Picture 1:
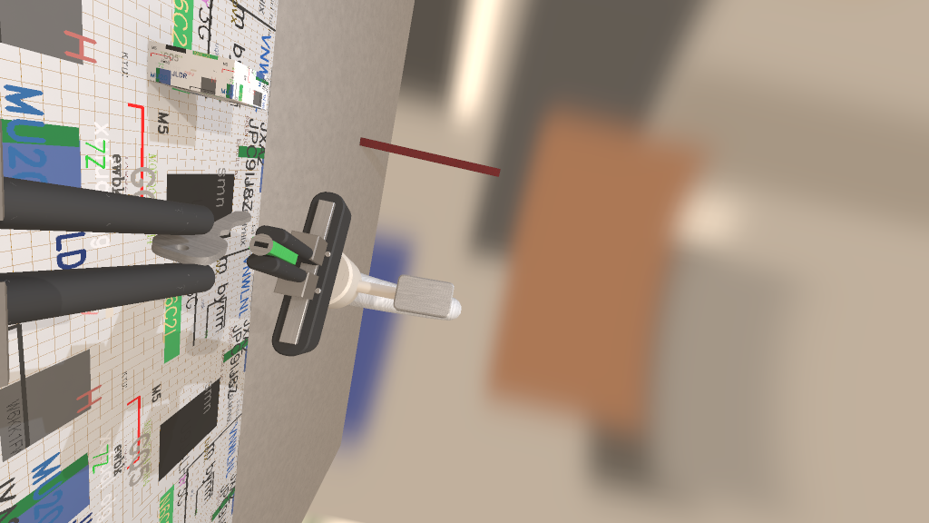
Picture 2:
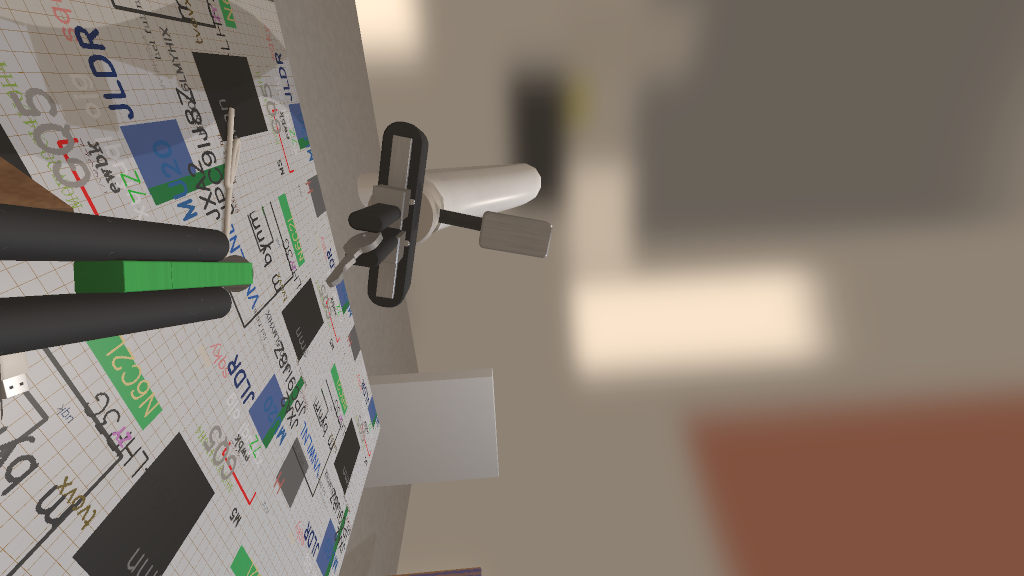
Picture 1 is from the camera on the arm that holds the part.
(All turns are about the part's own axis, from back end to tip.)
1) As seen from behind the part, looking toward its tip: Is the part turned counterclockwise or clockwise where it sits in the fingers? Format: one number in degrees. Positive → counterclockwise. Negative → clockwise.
-22
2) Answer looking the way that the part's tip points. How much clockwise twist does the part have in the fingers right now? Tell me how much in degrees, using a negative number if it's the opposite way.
22
